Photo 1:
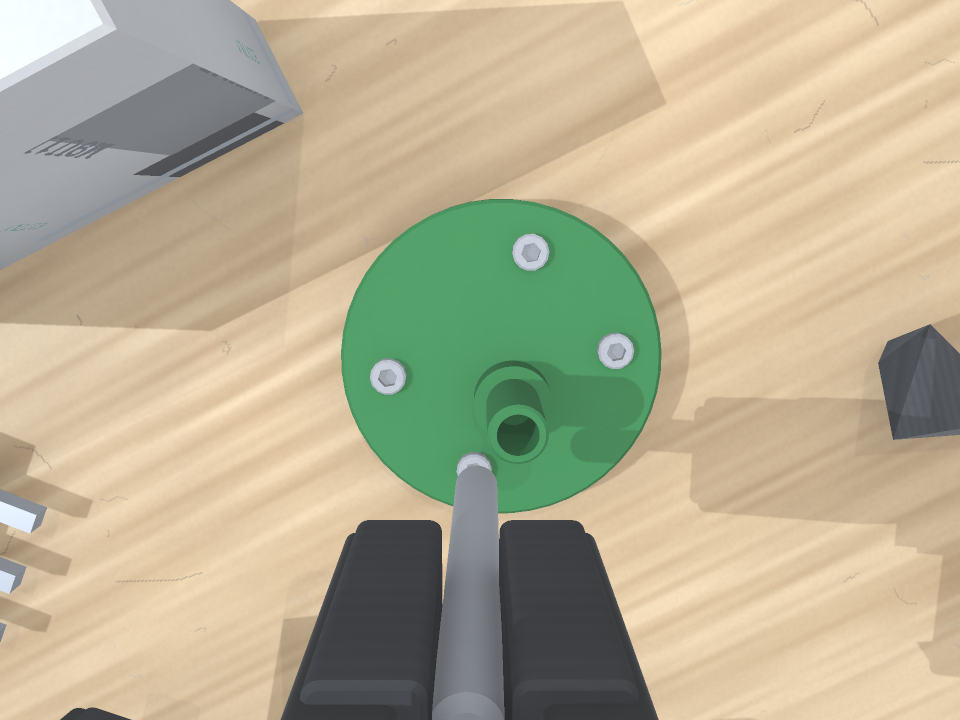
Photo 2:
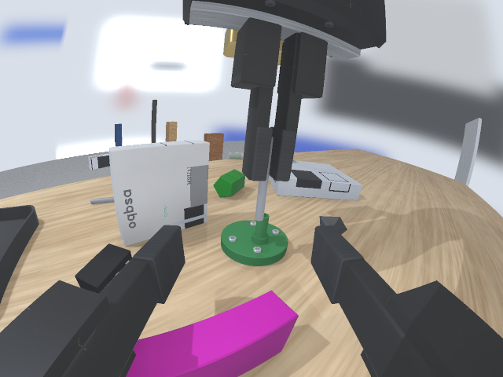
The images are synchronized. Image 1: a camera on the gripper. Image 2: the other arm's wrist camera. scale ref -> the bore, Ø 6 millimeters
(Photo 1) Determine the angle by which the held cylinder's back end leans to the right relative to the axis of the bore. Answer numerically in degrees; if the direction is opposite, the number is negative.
-1
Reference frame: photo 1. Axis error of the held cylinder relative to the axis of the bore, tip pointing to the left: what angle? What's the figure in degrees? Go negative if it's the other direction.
-1
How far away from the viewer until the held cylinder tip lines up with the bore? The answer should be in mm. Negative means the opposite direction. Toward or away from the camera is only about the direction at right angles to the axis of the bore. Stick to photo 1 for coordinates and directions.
-6.4
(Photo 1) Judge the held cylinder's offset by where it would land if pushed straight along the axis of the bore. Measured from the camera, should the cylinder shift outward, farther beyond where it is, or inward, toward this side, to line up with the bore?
Inward
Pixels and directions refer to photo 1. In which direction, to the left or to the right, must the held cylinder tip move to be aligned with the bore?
Right
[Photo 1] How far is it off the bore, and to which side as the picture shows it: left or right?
6.2 mm to the left
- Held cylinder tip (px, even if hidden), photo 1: [476, 482]
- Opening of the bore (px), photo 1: [518, 435]
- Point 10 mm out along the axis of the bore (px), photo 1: [521, 457]
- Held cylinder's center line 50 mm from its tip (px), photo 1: [468, 689]
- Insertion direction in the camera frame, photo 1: [-0.01, -0.20, 0.98]
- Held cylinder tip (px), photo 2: [258, 220]
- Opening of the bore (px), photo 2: [263, 215]
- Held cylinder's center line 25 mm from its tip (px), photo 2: [263, 185]
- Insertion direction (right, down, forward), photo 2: [-0.10, 0.93, 0.34]
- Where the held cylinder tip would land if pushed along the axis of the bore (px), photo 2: [258, 220]
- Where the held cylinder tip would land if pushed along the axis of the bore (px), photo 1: [476, 482]
